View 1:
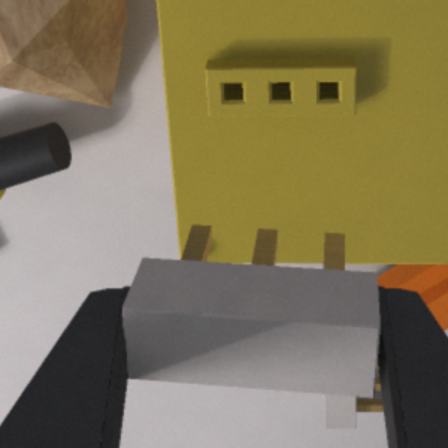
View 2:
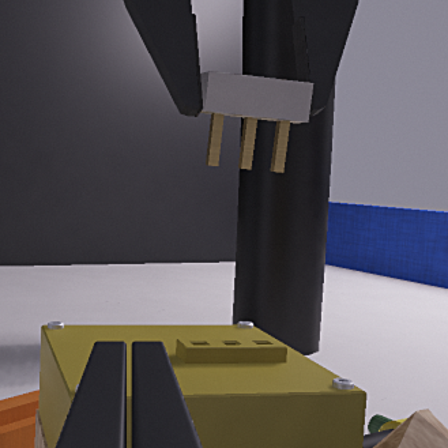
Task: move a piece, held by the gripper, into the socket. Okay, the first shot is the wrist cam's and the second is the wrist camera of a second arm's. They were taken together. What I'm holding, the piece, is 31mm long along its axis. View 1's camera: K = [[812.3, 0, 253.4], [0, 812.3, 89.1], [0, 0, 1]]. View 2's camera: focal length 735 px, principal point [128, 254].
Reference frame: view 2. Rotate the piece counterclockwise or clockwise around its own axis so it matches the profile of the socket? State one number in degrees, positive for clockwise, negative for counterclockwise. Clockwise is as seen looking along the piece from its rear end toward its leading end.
-2
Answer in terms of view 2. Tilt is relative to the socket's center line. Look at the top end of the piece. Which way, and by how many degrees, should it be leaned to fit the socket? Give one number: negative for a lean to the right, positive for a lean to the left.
+4°
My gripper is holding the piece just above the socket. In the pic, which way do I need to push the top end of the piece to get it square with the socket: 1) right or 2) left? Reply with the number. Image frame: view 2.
2
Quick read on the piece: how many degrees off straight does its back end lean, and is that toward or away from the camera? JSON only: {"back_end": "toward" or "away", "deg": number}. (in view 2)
{"back_end": "toward", "deg": 2}
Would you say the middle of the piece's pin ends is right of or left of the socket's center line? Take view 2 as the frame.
Right
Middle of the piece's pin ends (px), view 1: [267, 237]
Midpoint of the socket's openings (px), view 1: [281, 92]
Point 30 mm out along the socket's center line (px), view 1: [277, 151]
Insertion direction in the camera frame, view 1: [0.05, -0.42, 0.90]
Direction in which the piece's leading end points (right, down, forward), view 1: [0.10, -0.38, 0.92]
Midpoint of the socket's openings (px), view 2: [231, 342]
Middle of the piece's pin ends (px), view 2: [244, 168]
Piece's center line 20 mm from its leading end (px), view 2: [251, 111]
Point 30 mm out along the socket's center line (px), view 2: [236, 260]
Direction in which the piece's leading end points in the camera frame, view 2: [-0.10, 0.98, 0.15]
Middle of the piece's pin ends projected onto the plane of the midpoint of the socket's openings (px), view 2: [234, 343]
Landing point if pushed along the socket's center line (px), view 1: [277, 90]
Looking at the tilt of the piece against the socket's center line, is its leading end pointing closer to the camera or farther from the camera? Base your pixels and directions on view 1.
Farther
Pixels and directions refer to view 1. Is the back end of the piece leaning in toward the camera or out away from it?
toward
